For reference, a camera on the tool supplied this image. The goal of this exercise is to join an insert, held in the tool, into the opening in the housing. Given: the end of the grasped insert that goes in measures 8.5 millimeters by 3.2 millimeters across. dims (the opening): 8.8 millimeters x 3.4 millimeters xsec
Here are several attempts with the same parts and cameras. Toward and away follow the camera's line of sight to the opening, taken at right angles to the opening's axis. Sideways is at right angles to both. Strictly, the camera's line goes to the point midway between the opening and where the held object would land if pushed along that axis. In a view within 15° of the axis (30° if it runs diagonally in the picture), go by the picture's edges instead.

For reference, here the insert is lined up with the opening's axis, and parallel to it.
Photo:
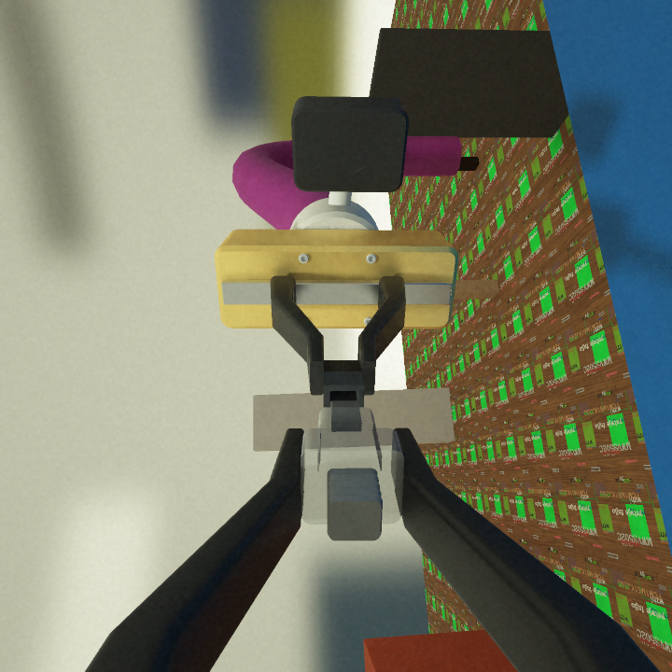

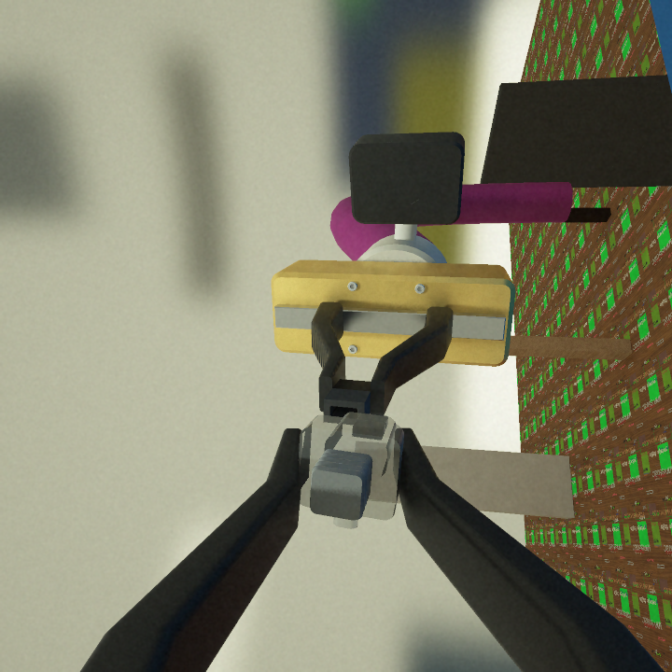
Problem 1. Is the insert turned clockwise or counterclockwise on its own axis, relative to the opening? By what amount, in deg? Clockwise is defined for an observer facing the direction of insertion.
clockwise, 2°
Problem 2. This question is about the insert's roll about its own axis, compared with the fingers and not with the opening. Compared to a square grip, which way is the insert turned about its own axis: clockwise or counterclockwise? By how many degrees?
clockwise, 4°
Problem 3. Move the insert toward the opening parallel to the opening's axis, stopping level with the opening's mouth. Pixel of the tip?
(374, 417)
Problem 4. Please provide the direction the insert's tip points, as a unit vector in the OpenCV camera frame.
[0.22, -0.11, 0.97]

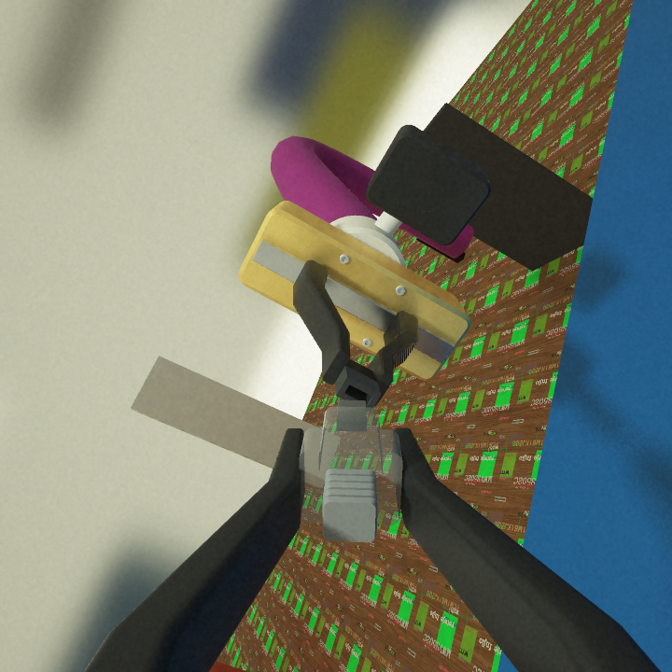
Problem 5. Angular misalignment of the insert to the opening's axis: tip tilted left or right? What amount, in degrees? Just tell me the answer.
right, 5°
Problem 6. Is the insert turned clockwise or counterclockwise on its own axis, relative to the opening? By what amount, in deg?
counterclockwise, 29°
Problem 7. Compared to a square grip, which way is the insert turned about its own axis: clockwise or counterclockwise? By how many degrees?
0°
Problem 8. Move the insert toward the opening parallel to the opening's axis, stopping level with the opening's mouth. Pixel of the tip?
(349, 390)
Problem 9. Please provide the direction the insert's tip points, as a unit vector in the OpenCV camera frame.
[0.04, -0.30, 0.95]

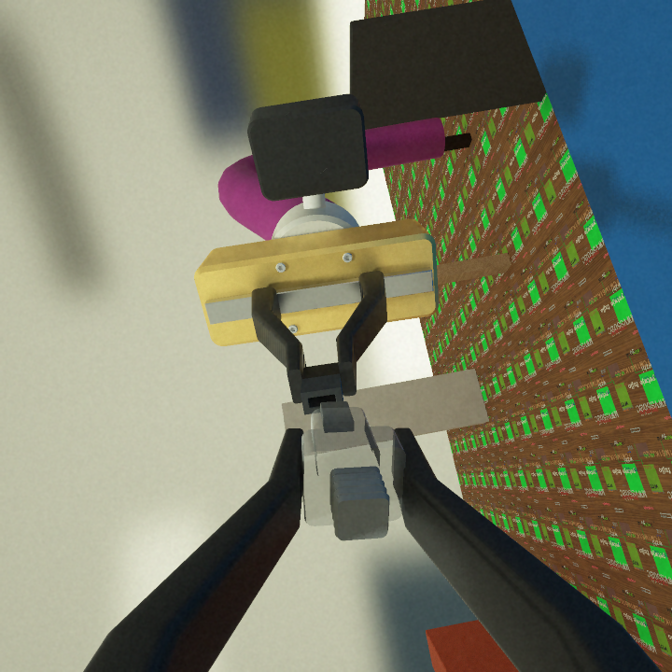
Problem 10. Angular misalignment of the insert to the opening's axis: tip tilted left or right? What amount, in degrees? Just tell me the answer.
left, 5°
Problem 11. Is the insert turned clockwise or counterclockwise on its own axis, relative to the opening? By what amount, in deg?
clockwise, 9°
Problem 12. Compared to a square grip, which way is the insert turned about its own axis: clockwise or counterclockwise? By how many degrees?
0°
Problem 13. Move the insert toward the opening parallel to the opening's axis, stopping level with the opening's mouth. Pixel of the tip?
(333, 397)
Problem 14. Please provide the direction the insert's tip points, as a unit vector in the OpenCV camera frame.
[-0.11, -0.28, 0.95]

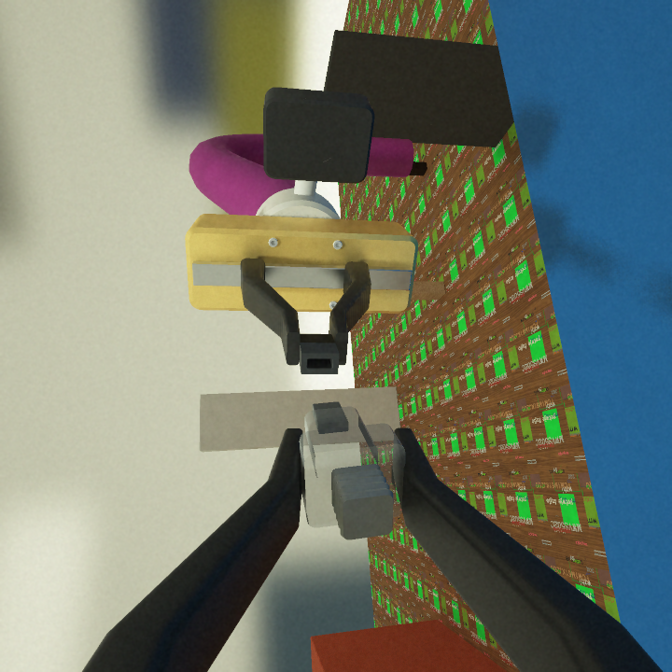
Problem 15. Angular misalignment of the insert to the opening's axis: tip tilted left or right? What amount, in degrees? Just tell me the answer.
left, 3°
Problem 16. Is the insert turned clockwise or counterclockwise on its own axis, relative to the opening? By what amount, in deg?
counterclockwise, 4°
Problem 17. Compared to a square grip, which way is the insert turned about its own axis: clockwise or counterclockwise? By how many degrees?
counterclockwise, 2°
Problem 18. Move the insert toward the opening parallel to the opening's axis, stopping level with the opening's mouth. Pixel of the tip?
(319, 380)
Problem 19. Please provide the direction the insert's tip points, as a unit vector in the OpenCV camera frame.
[-0.18, -0.27, 0.95]

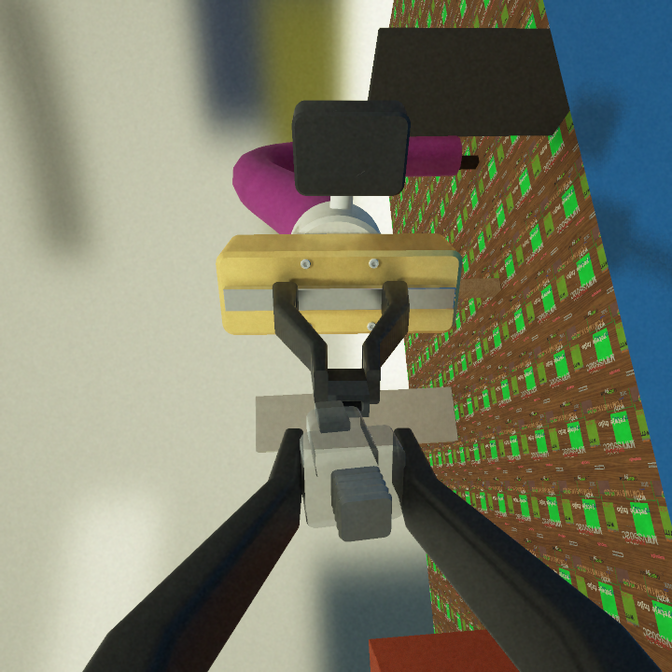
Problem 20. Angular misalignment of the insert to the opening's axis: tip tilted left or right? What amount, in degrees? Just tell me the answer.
left, 8°
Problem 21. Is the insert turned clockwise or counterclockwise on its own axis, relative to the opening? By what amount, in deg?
counterclockwise, 1°
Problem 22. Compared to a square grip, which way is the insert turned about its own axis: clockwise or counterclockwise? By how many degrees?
counterclockwise, 1°
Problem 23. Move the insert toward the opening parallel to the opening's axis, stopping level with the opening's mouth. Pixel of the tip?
(328, 400)
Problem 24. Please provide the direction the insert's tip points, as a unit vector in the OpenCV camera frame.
[-0.16, -0.28, 0.95]

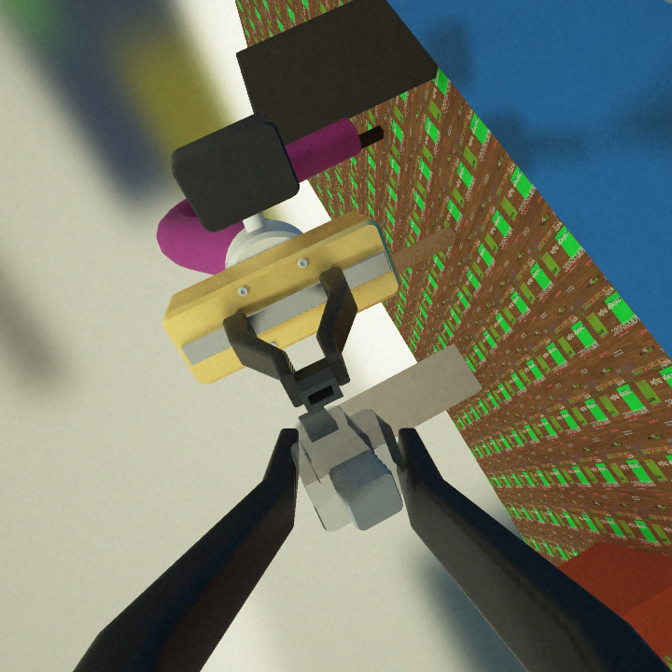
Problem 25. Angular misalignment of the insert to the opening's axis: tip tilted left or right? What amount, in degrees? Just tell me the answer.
left, 8°
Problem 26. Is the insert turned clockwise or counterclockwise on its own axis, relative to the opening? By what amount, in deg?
clockwise, 4°
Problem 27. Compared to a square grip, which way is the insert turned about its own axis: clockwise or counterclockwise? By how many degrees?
counterclockwise, 22°
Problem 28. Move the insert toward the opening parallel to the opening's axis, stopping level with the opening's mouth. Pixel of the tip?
(308, 400)
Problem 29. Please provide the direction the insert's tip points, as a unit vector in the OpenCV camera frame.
[-0.28, -0.16, 0.94]

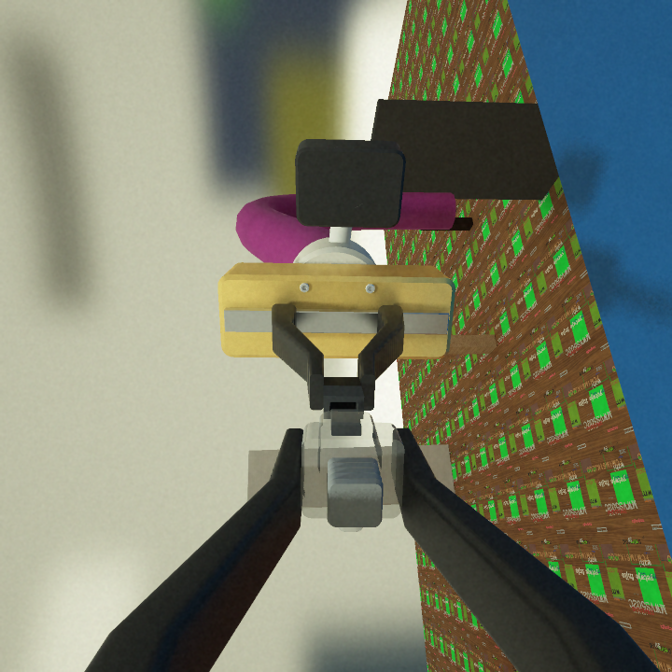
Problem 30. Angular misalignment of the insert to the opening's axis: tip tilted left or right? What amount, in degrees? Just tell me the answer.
0°
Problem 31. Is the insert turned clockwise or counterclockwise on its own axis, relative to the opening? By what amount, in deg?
0°
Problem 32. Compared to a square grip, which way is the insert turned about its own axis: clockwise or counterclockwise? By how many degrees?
clockwise, 1°
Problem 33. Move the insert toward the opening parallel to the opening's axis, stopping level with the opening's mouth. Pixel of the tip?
(343, 407)
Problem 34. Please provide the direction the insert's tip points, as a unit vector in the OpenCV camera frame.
[-0.02, -0.18, 0.98]
